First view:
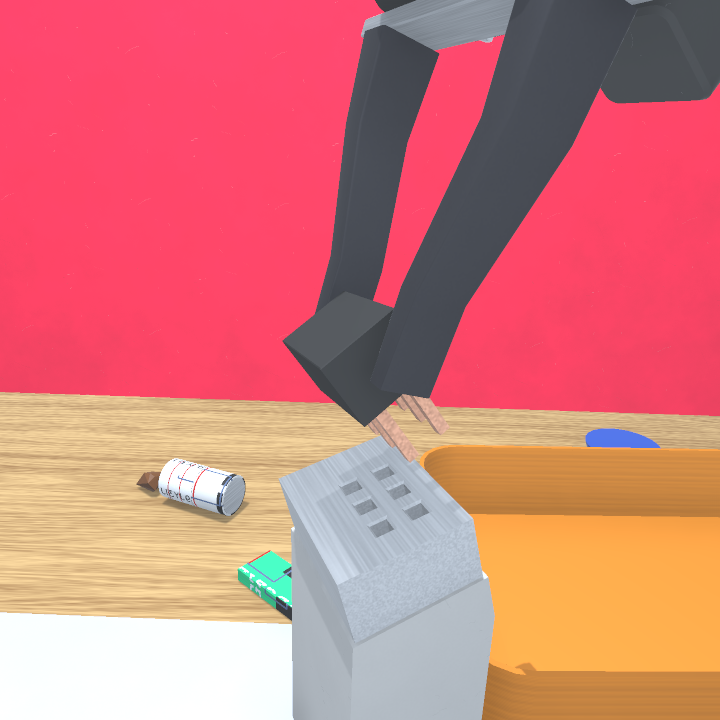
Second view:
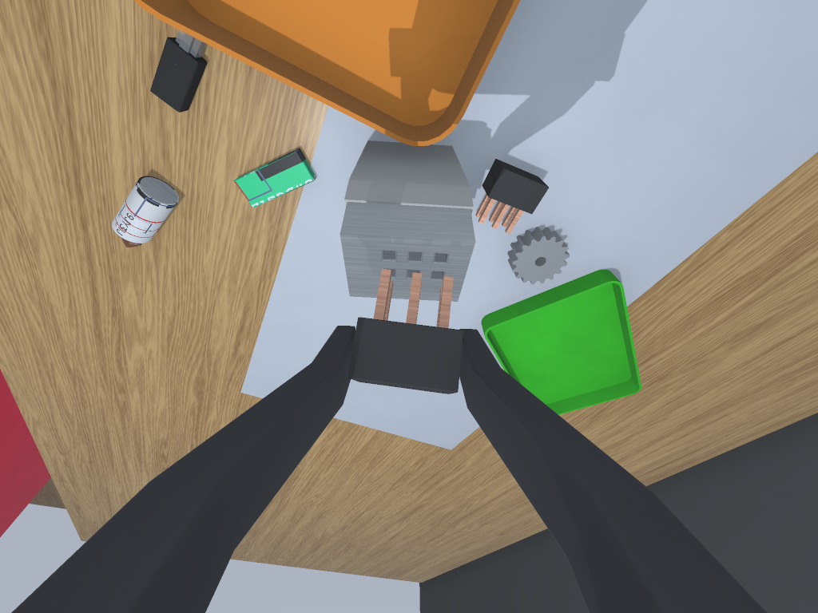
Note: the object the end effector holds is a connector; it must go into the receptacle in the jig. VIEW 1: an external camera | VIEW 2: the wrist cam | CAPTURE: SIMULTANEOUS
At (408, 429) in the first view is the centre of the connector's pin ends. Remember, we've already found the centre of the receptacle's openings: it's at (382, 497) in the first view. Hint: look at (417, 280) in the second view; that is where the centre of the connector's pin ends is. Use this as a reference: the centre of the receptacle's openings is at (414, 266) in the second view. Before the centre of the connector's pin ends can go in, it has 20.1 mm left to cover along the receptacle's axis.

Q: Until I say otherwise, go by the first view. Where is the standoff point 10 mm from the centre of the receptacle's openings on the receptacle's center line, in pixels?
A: (376, 472)
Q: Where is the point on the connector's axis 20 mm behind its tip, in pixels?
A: (374, 382)
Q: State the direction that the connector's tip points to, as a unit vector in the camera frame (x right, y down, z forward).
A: [0.53, 0.74, 0.41]
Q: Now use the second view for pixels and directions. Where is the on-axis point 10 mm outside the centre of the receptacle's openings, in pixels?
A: (414, 282)
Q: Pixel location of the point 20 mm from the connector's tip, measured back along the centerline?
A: (410, 328)
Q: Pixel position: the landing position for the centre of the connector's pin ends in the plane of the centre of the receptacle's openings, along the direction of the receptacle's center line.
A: (417, 245)
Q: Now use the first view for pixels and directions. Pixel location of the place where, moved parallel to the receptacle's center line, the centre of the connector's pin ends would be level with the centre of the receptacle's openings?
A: (419, 481)
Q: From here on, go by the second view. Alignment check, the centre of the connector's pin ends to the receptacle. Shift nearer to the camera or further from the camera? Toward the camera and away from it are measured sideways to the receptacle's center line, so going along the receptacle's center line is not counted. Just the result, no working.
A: further
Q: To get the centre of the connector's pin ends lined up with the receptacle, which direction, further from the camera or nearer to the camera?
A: further
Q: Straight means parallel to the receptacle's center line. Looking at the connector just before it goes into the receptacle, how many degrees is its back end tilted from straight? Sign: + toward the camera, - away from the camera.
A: -20°
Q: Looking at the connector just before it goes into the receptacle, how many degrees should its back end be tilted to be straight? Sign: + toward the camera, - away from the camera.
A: +20°
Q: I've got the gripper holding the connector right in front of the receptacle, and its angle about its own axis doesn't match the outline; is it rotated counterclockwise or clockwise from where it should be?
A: It's rotated 2° counterclockwise from where it should be.
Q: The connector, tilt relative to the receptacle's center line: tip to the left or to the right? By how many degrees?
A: 7 degrees right
